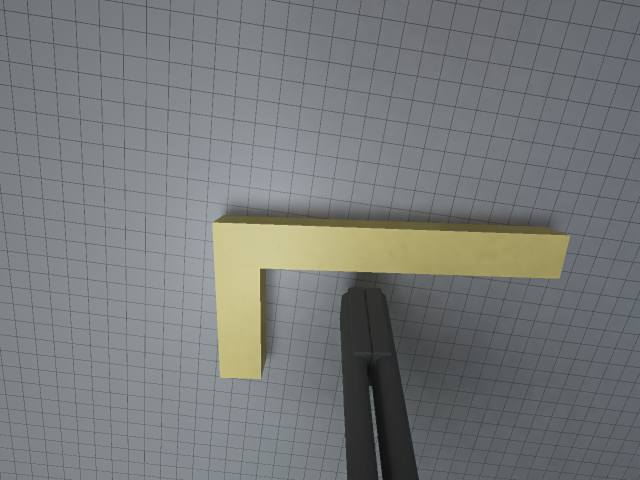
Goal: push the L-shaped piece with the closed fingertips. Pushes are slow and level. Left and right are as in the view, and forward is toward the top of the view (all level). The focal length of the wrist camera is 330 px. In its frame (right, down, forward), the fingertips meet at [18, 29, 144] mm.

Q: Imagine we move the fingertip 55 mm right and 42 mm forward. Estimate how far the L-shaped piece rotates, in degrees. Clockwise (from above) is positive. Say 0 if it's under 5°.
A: -18

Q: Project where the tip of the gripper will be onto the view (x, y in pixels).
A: [500, 212]

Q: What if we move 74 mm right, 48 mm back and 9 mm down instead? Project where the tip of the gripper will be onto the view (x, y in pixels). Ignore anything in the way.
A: [503, 383]
